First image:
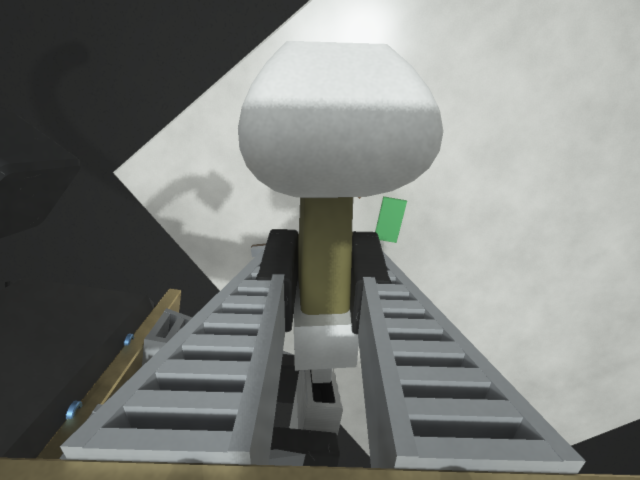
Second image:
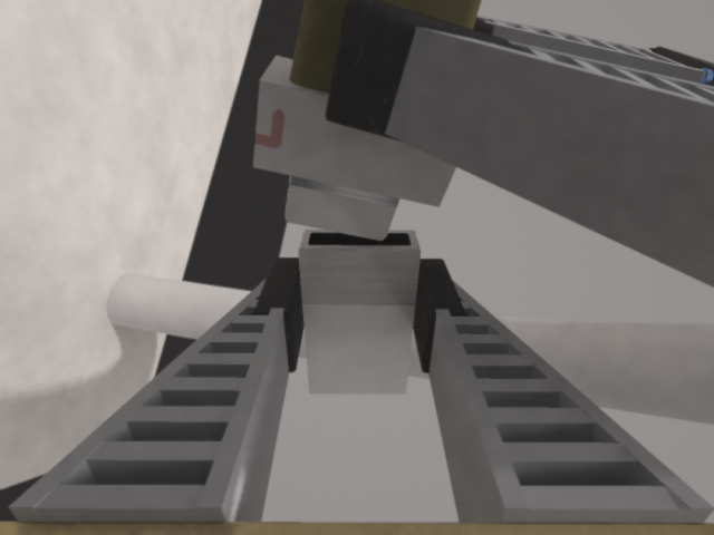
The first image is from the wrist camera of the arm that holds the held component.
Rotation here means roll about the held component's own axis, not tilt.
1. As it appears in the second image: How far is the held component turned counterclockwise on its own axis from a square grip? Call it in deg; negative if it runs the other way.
6

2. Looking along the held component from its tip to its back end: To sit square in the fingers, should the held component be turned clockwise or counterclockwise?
counterclockwise
